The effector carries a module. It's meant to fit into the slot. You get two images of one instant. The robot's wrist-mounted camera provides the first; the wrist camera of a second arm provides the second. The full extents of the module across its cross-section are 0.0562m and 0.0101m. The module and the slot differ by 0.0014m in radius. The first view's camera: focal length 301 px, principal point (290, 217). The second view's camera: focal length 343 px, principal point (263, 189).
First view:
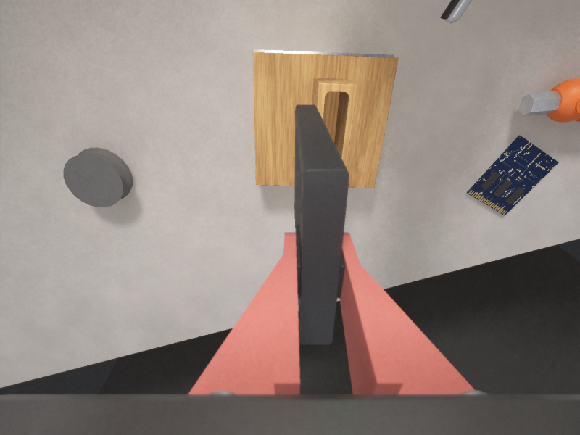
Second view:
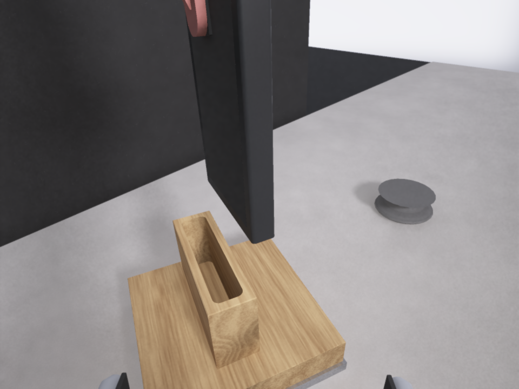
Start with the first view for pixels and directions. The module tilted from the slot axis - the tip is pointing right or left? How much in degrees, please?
0 deg

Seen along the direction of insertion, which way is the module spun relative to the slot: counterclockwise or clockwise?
It's spun counterclockwise.

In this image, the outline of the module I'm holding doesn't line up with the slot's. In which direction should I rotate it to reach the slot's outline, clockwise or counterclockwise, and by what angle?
Clockwise, 2°.
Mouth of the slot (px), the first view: (331, 147)
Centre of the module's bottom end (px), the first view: (304, 162)
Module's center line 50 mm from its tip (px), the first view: (310, 205)
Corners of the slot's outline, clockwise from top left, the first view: (325, 91), (349, 92), (337, 194), (316, 193)
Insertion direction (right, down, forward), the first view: [0.00, -0.49, 0.87]
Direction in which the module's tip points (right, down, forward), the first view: [0.00, -0.49, 0.87]
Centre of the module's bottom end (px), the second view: (237, 205)
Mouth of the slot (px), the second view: (208, 253)
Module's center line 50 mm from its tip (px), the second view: (227, 95)
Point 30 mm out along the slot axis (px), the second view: (200, 199)
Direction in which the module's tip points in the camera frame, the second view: [0.03, 0.85, 0.53]
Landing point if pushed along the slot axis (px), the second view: (240, 239)
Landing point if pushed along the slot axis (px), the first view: (302, 150)
